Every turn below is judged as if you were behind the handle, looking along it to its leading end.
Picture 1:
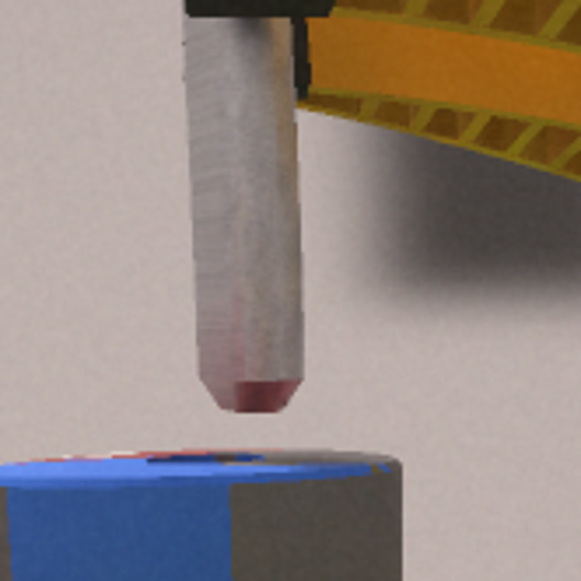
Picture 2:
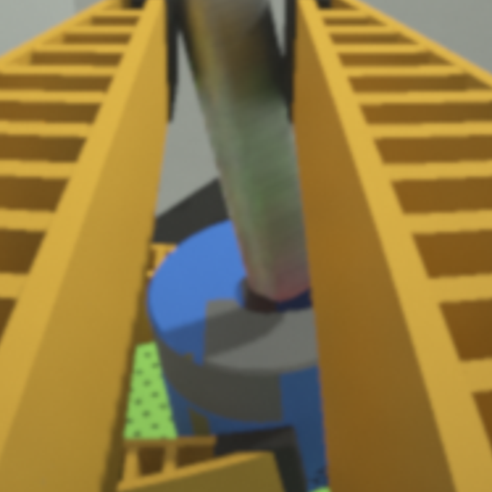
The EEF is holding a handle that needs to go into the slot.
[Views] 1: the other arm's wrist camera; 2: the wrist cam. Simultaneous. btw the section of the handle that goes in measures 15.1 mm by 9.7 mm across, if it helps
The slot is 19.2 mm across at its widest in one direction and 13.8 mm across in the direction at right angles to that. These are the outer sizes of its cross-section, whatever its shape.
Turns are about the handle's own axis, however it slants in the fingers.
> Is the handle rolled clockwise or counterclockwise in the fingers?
counterclockwise
